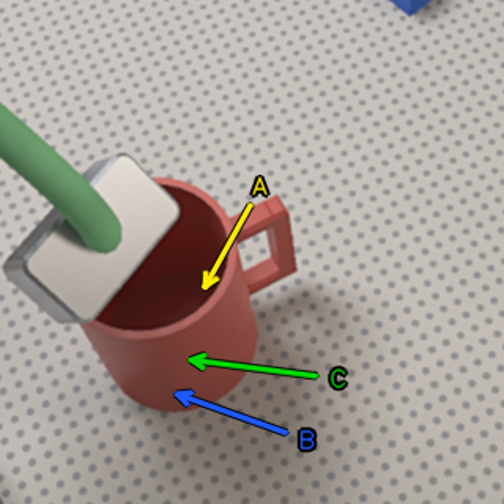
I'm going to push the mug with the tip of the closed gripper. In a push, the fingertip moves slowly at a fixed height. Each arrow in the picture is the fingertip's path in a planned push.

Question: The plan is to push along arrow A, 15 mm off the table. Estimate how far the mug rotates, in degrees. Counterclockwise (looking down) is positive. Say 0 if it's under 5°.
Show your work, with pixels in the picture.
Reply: The push goes from (250, 205) to (205, 286).
In the picture, it goes mostly down.
The center of mass is at (178, 300). Projected to the push's height, it's at (186, 321).
The push's line passes through the center of mass.
Pushing down, through the center of mass, slides it with almost no turn.
Answer: 0
